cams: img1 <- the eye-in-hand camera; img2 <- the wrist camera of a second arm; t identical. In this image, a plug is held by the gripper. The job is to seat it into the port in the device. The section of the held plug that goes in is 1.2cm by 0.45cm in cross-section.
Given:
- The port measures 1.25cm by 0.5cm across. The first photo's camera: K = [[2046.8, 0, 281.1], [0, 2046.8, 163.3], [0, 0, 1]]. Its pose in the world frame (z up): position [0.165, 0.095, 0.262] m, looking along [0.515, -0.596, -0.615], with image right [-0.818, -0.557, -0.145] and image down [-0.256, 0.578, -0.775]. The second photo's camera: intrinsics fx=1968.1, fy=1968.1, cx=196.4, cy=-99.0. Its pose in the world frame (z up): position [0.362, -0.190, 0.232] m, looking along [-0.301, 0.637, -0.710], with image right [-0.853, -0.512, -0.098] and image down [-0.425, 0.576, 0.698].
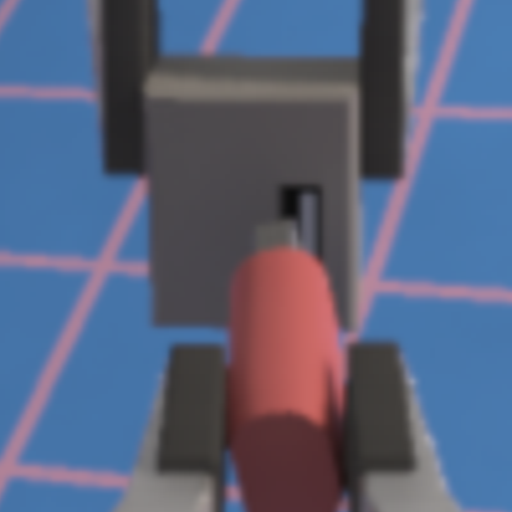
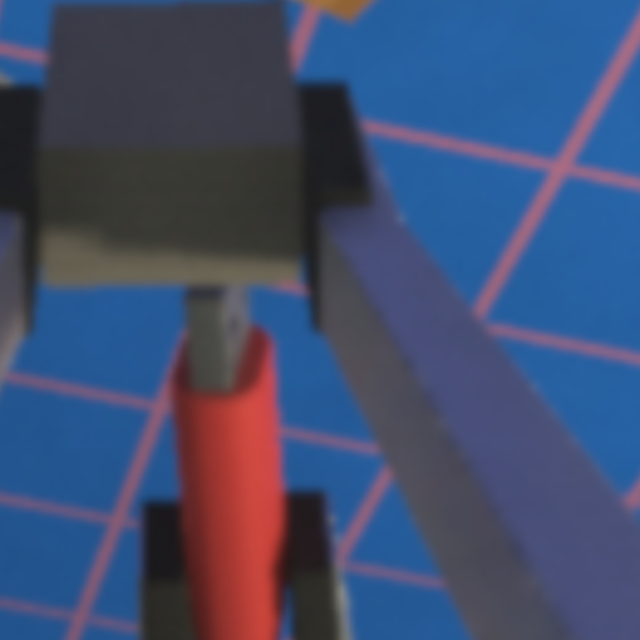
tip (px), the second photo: [213, 265]
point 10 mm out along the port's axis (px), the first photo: [295, 264]
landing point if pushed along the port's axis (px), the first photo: [290, 241]

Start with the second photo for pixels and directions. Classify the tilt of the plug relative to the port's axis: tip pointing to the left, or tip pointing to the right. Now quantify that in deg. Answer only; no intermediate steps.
4 deg left

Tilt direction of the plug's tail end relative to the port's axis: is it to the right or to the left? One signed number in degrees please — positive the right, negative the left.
4

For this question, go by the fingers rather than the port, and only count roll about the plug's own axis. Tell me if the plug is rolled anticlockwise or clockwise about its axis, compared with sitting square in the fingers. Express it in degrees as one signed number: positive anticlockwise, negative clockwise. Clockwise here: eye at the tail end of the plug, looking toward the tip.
12
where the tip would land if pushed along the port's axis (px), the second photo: [213, 188]
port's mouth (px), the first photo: [300, 234]

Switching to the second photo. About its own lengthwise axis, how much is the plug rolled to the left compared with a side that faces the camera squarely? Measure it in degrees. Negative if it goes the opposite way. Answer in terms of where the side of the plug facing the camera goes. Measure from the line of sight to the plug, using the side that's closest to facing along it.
13

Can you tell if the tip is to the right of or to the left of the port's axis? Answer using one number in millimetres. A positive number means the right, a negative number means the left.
-1

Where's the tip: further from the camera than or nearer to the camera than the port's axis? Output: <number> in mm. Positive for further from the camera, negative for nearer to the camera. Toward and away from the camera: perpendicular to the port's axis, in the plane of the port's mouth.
1

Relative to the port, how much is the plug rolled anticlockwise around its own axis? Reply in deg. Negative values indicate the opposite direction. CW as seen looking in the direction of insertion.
12
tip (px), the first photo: [284, 271]
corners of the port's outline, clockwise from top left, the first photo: [278, 183], [321, 183], [321, 284], [279, 283]
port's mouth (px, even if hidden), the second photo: [225, 193]
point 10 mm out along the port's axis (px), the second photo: [225, 273]
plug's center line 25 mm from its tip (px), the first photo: [285, 360]
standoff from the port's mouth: 10 mm

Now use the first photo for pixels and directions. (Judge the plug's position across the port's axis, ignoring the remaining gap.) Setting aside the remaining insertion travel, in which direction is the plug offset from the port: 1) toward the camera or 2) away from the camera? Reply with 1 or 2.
2

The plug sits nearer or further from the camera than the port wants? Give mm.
Further, 1 mm.
